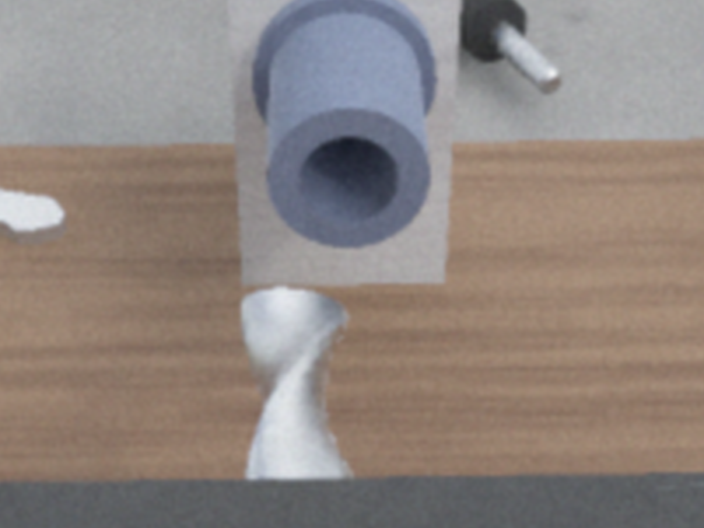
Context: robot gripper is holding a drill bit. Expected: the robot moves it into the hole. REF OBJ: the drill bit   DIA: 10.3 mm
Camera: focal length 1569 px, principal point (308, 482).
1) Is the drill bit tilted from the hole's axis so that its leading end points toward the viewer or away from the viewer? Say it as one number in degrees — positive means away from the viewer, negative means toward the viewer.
0
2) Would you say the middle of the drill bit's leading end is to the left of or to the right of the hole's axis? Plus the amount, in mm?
Left, 5.8 mm
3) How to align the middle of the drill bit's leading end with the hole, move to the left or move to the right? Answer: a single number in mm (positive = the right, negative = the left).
5.8
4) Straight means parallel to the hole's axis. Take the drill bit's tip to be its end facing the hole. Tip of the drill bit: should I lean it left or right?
Right.
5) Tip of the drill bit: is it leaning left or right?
Left.
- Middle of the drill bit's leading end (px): (294, 309)
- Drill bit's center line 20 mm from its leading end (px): (303, 445)
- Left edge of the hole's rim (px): (298, 181)
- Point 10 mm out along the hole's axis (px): (351, 234)
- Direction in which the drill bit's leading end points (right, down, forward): [-0.04, -0.68, 0.73]
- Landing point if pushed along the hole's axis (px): (294, 187)
